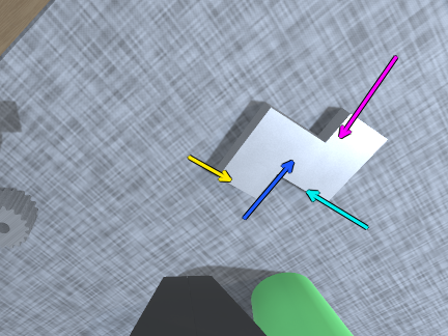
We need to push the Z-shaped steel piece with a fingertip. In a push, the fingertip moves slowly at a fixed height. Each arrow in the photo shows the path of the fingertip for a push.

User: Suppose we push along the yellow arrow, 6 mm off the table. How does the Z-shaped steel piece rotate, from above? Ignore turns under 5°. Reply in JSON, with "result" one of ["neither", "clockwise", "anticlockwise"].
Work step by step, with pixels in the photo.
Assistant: The push goes from (189, 157) to (229, 179).
In the photo, it goes mostly right.
The center of mass is at (297, 154).
The push's line passes below the center of mass.
Pushing right, below the center of mass, turns it counterclockwise.
Answer: {"result": "anticlockwise"}
